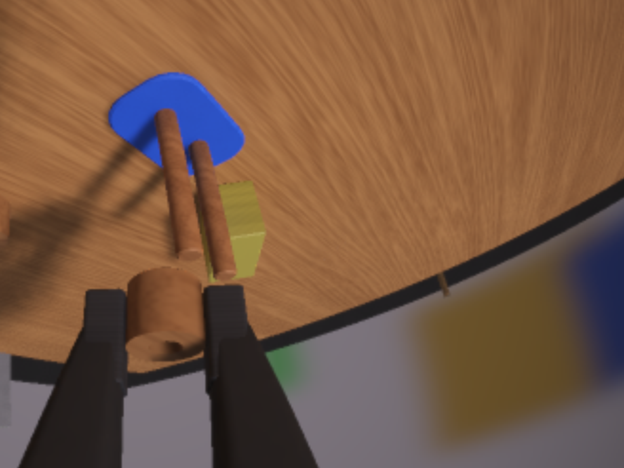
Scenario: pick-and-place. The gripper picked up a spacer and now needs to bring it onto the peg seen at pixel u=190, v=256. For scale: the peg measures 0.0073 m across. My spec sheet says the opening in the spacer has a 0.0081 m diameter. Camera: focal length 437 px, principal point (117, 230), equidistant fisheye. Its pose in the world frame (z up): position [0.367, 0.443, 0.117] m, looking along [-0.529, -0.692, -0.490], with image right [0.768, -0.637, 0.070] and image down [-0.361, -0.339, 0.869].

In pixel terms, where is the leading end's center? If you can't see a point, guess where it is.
(164, 287)
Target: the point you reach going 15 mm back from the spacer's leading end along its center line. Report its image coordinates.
(165, 341)
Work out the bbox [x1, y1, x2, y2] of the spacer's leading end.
[127, 266, 201, 304]
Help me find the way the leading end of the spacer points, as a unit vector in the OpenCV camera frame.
[0.03, -0.79, 0.61]
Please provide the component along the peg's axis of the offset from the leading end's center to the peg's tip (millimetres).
8 mm
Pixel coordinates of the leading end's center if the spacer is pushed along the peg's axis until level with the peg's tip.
(160, 259)
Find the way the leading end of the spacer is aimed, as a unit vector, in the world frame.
[-0.01, -0.18, -0.98]
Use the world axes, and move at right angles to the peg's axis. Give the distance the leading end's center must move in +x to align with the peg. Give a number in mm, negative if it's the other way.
6
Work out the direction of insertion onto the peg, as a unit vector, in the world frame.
[0.00, 0.00, -1.00]
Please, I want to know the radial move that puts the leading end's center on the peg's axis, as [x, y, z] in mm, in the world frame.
[6.4, -4.4, 0.0]
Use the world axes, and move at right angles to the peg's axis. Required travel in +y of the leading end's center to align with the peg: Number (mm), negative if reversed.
-4
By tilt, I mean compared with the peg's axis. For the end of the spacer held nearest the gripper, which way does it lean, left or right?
left
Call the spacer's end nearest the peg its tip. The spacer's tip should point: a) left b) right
a
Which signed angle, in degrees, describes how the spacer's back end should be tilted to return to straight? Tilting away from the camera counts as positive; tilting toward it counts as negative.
+9°
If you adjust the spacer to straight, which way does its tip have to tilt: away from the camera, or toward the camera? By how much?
Toward the camera, 9 degrees
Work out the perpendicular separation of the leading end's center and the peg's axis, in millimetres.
8 mm
